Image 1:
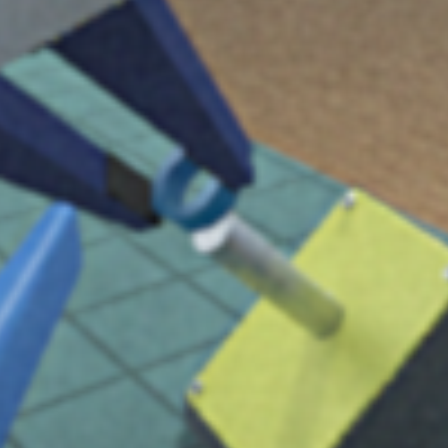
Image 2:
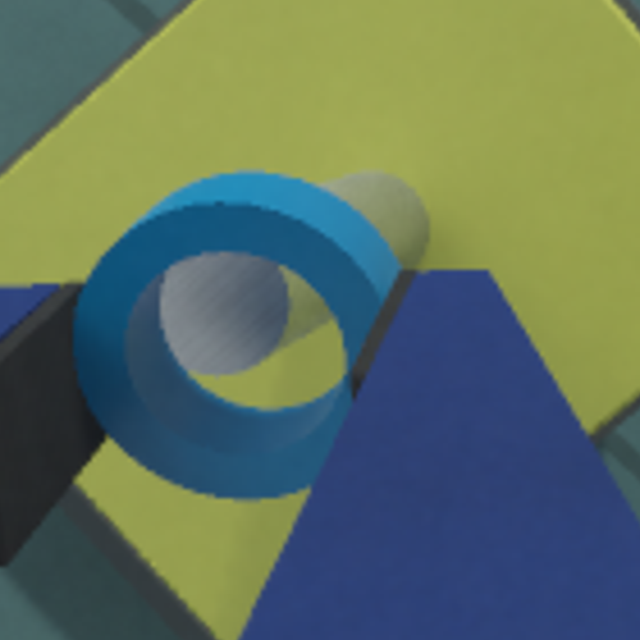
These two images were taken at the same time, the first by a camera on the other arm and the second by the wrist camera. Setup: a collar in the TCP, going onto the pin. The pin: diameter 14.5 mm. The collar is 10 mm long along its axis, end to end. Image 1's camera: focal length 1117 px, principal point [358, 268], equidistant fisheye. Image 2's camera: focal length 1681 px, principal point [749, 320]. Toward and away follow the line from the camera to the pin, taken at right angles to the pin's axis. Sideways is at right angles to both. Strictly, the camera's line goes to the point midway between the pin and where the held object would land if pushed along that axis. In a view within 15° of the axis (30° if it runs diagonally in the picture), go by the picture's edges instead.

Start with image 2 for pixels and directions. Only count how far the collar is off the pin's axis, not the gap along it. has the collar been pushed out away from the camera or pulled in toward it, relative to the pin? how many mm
pulled in toward the camera, 8.5 mm
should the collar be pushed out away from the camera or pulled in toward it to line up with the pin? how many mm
pushed out away from the camera, 8.5 mm
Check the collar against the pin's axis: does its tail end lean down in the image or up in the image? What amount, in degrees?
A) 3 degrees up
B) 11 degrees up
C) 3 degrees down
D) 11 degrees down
D
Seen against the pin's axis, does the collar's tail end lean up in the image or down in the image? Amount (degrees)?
Down, 11 degrees
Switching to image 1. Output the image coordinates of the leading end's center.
[207, 193]
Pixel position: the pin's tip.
[212, 229]
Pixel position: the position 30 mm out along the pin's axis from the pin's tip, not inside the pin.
[143, 175]
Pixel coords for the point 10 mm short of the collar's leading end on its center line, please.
[186, 177]
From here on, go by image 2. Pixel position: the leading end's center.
[263, 315]
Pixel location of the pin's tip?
[212, 299]
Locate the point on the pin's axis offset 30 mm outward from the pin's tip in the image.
[72, 362]
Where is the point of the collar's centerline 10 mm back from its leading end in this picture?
[235, 355]
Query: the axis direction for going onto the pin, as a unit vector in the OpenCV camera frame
[0.04, -0.17, 0.98]
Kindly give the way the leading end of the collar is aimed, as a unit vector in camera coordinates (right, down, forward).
[-0.05, -0.33, 0.94]
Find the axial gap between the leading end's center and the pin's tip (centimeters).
1.27 cm
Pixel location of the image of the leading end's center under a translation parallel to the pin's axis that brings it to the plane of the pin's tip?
[307, 292]
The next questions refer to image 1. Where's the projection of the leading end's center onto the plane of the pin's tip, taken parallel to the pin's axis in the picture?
[236, 216]
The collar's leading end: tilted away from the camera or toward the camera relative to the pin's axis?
Away
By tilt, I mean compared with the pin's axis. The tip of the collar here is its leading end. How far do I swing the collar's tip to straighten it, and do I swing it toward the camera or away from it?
10°, toward the camera
